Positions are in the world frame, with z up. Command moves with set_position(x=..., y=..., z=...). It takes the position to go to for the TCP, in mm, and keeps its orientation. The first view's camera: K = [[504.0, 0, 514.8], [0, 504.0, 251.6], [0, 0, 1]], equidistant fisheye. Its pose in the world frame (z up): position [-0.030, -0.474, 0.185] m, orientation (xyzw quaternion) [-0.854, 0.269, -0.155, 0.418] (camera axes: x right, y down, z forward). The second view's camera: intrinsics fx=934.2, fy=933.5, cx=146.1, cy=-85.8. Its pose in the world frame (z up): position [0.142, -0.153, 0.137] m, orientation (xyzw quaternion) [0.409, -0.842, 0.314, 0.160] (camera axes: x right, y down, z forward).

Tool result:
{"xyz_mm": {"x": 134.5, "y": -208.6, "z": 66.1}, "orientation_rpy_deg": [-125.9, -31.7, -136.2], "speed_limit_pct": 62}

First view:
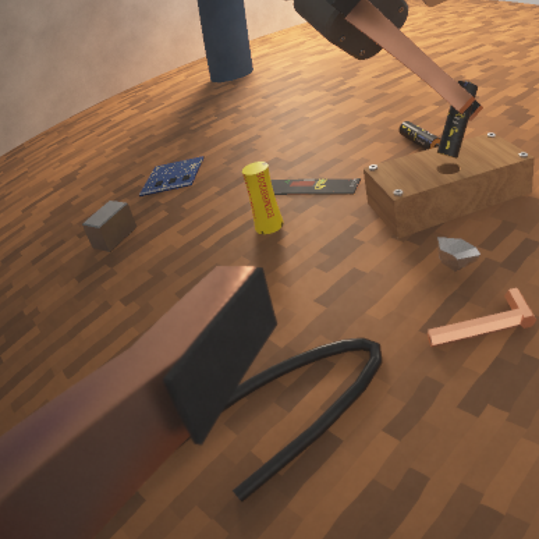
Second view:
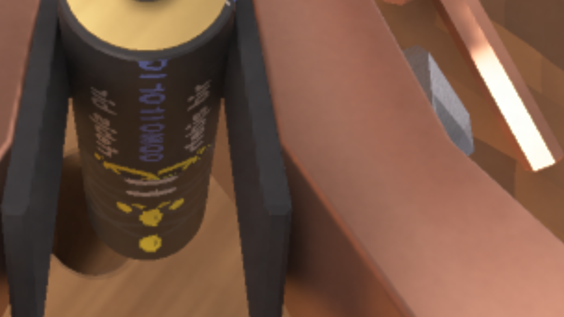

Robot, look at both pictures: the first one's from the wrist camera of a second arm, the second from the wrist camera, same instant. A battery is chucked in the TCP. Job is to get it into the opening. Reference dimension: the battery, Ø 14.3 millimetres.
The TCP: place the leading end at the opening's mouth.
set_position(x=135.8, y=-207.7, z=56.0)
